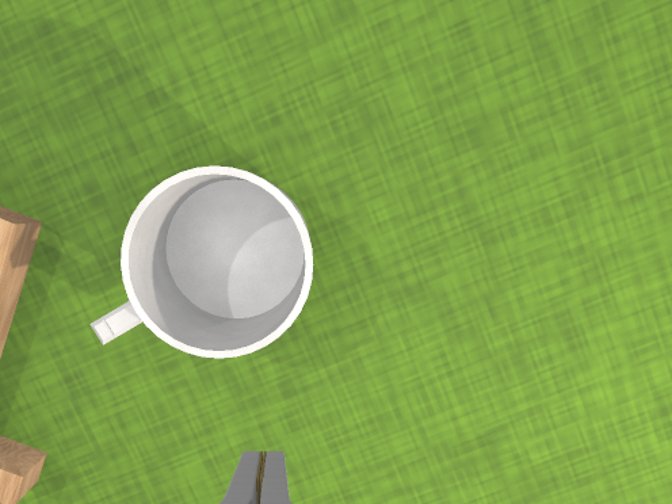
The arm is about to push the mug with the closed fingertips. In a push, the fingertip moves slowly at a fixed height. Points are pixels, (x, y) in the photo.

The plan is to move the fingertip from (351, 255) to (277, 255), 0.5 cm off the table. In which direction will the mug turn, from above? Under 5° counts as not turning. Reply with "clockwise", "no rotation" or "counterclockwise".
no rotation
